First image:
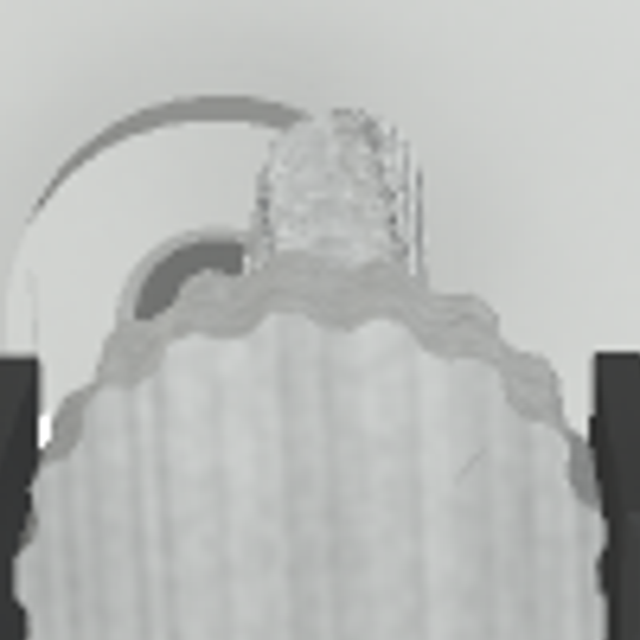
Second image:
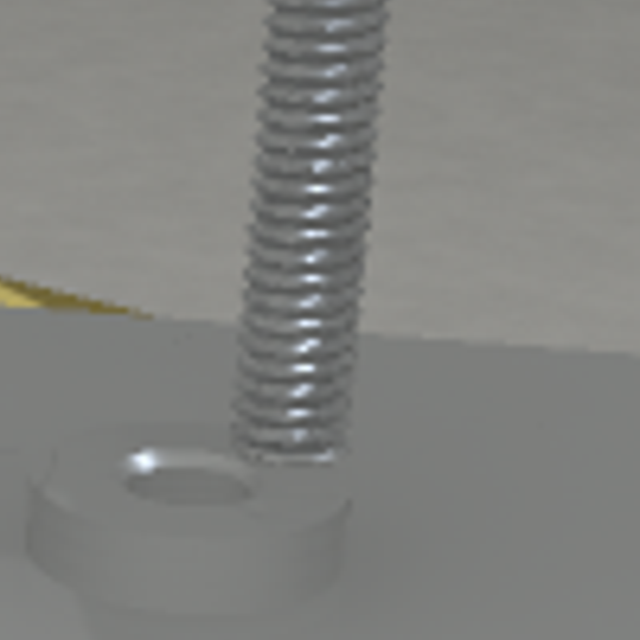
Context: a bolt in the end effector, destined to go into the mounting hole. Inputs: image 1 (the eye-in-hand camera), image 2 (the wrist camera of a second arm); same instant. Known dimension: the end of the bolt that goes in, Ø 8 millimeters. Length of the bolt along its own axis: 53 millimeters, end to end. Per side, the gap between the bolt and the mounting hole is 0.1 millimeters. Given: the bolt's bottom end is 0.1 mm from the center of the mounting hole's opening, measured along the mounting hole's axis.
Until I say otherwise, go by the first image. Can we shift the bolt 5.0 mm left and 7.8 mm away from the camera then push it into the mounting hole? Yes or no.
Yes. It's already straight, so go ahead.
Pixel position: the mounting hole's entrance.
(218, 326)
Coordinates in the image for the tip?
(340, 186)
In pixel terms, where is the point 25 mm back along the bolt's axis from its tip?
(330, 341)
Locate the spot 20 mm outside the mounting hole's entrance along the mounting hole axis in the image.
(192, 464)
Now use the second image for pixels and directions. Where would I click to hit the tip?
(288, 446)
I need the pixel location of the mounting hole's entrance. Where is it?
(188, 477)
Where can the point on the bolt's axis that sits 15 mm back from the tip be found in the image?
(308, 229)
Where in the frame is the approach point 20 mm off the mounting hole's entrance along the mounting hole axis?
(211, 179)
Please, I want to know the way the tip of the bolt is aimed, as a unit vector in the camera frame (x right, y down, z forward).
[-0.03, 0.92, 0.38]
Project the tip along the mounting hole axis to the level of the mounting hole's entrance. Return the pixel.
(288, 448)
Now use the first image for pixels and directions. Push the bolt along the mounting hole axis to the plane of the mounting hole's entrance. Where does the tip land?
(340, 185)
